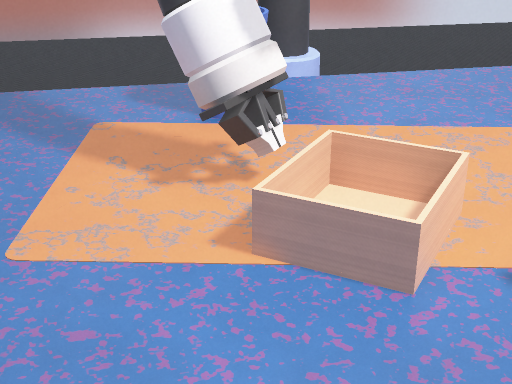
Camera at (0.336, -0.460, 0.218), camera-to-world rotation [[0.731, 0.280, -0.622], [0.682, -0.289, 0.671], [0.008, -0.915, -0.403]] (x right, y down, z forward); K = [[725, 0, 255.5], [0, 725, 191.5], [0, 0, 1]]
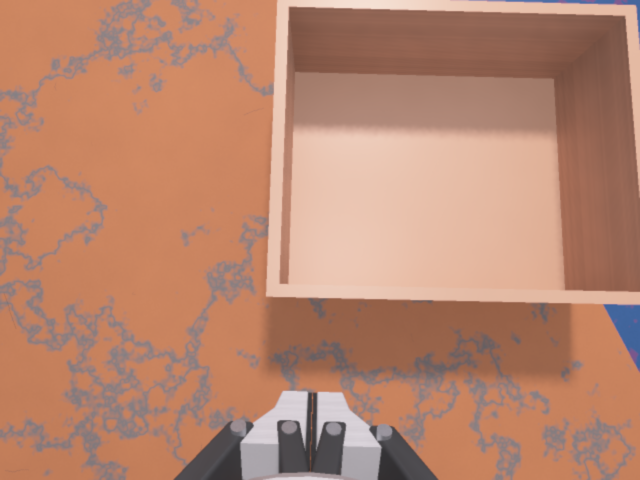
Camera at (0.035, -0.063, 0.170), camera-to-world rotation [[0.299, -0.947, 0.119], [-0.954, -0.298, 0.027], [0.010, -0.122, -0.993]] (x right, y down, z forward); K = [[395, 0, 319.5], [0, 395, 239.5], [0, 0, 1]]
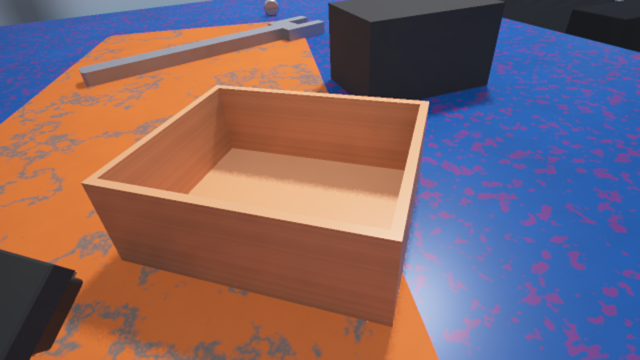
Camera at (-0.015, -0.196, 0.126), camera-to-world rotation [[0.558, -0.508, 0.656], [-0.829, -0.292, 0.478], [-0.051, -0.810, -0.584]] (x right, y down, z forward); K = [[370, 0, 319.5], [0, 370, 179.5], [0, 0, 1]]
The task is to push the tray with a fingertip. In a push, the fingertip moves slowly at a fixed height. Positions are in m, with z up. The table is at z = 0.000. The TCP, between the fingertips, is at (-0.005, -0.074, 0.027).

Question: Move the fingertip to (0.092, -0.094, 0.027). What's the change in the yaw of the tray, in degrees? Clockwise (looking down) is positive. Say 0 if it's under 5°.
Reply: 0

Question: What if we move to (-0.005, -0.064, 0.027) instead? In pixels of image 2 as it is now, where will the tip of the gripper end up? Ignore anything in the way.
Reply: (284, 399)

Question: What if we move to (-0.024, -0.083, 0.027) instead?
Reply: (319, 472)

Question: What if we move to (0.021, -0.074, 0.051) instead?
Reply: (338, 344)

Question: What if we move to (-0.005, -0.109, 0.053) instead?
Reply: (428, 475)
